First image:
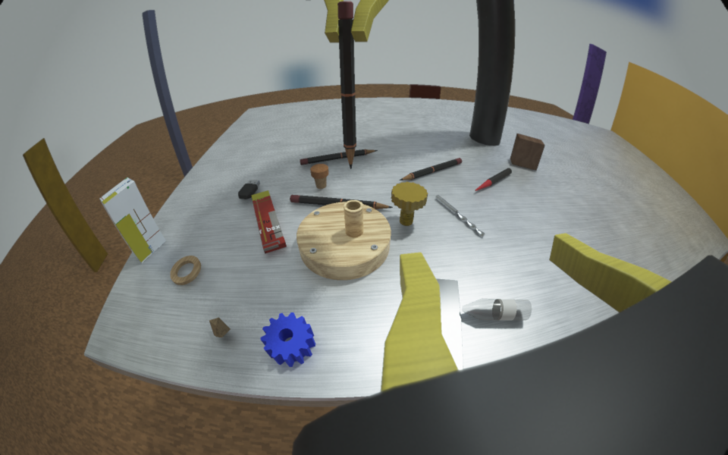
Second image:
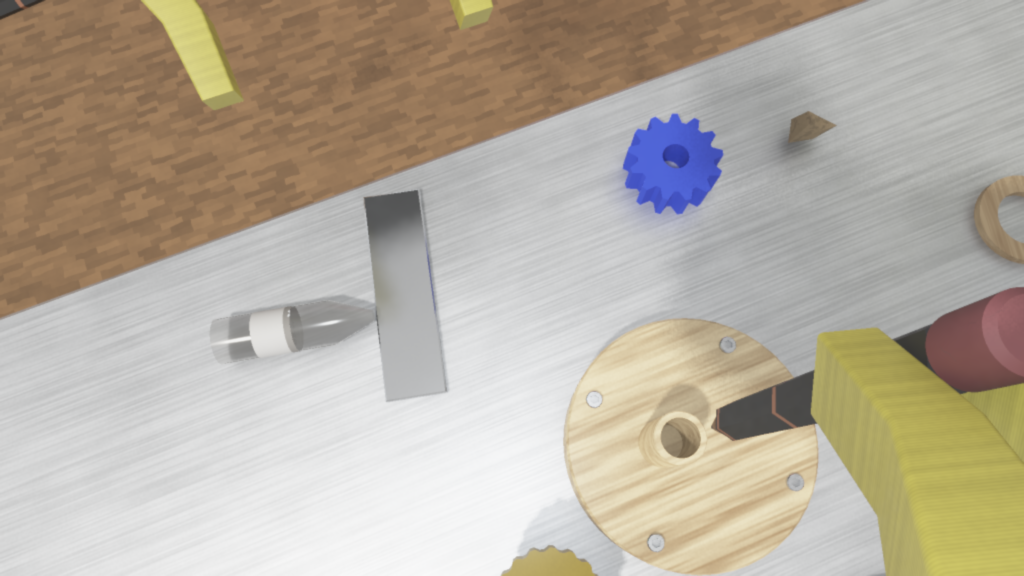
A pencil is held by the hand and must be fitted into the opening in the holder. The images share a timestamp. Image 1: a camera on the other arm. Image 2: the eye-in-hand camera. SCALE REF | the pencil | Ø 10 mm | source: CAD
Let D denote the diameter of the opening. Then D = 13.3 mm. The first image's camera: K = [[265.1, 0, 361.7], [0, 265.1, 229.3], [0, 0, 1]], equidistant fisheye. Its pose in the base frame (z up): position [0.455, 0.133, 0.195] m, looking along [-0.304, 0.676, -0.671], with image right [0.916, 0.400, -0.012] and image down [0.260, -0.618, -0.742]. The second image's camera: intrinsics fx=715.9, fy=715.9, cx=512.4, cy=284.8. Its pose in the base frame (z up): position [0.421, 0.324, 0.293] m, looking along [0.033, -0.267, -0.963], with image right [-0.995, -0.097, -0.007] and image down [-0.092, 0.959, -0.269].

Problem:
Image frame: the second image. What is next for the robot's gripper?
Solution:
It's lined up and straight, so guide it straight in.

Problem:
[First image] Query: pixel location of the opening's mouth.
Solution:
(353, 205)

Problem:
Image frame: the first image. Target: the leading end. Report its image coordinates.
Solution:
(350, 168)

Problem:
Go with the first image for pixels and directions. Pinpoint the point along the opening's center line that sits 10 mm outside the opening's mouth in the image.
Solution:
(352, 196)

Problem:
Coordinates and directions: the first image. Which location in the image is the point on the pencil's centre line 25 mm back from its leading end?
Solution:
(349, 140)

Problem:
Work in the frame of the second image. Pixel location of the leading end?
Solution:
(712, 427)

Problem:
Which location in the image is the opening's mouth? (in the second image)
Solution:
(680, 437)

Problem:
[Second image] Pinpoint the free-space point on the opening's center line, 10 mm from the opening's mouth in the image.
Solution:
(687, 435)

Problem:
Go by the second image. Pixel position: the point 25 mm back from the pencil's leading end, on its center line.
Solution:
(739, 419)

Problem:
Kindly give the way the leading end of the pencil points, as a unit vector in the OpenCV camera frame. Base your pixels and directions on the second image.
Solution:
[0.01, 0.27, 0.96]

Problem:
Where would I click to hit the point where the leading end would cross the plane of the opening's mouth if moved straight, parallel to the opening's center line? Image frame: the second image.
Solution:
(682, 436)

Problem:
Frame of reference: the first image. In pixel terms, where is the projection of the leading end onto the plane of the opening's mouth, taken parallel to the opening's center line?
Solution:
(352, 205)

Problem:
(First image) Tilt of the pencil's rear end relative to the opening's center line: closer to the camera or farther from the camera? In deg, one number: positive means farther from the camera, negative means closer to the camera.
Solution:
0
